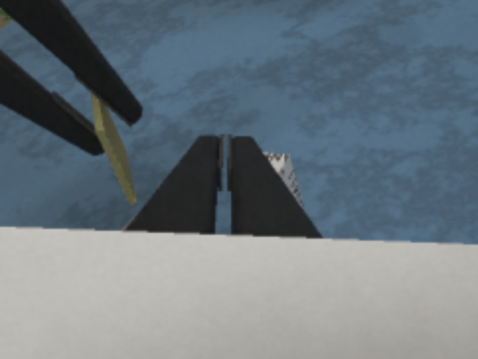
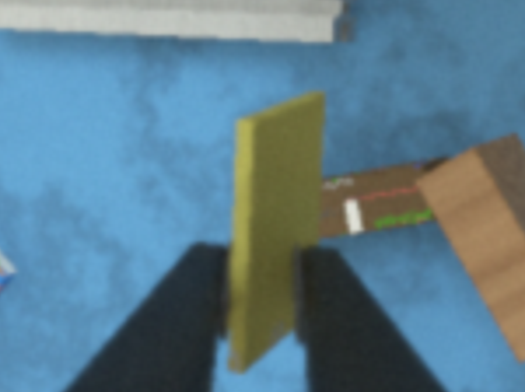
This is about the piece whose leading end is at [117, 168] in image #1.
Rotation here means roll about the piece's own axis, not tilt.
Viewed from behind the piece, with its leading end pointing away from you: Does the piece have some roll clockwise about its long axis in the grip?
no
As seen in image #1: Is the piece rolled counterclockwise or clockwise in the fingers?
clockwise
